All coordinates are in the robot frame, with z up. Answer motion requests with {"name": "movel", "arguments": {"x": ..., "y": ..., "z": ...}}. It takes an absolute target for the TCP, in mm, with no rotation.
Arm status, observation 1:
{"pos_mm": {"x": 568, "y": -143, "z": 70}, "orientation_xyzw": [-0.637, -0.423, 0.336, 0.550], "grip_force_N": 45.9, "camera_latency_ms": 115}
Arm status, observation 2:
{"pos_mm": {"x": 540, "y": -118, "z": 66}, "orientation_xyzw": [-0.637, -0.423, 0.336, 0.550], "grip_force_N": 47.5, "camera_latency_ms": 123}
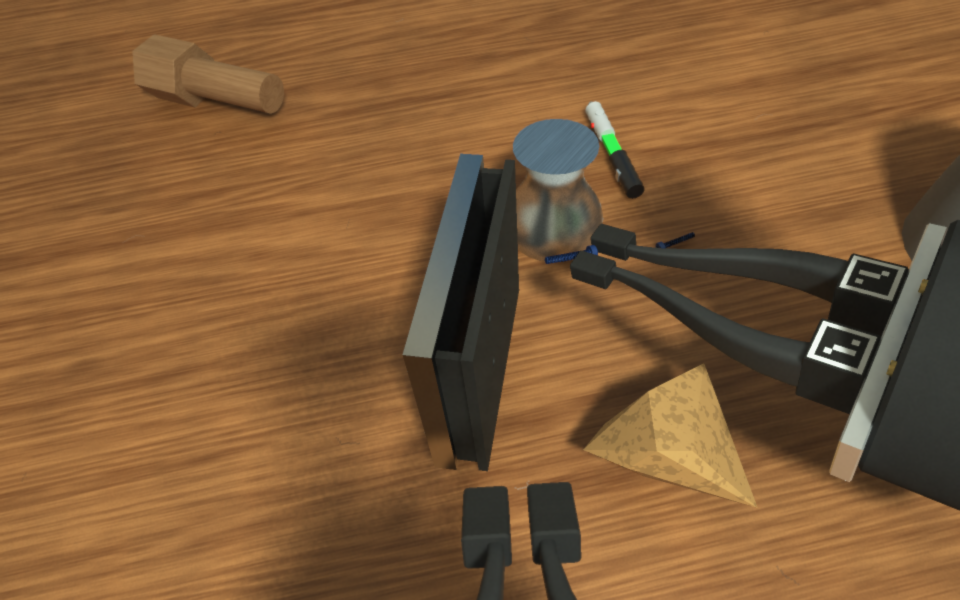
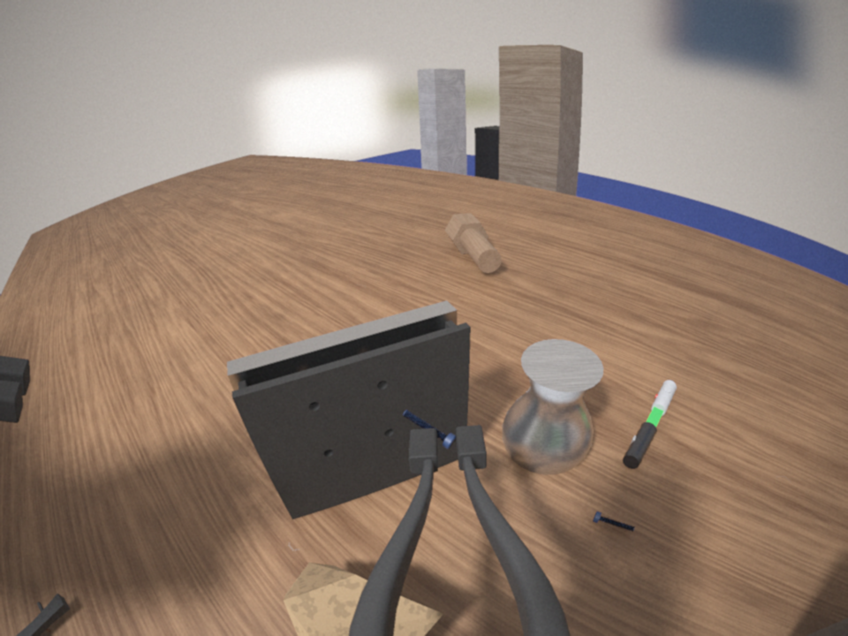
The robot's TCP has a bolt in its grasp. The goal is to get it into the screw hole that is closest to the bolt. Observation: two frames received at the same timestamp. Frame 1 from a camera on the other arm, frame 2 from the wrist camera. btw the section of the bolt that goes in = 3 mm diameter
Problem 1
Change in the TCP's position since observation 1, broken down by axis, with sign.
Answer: {"x": -28, "y": 25, "z": -4}
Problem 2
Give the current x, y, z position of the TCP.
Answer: {"x": 540, "y": -118, "z": 66}
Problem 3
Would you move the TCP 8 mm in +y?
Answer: {"name": "movel", "arguments": {"x": 540, "y": -110, "z": 66}}
